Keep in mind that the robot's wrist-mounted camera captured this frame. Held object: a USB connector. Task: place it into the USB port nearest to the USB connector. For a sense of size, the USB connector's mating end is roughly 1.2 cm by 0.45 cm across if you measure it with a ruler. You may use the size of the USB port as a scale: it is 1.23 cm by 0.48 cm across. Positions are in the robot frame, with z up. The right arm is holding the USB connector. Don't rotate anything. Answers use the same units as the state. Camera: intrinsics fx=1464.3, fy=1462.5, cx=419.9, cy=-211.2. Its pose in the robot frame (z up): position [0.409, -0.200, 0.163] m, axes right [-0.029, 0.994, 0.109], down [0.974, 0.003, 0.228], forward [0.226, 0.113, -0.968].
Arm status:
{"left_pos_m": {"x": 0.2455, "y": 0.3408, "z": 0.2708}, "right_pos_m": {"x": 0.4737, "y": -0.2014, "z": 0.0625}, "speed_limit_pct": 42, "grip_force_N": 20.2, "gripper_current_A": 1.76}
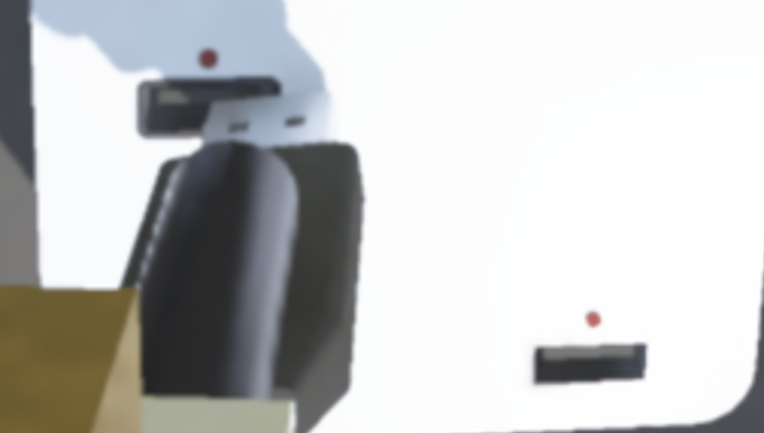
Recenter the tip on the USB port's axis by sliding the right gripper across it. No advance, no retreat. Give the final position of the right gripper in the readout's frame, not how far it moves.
{"x": 0.4731, "y": -0.2079, "z": 0.0625}
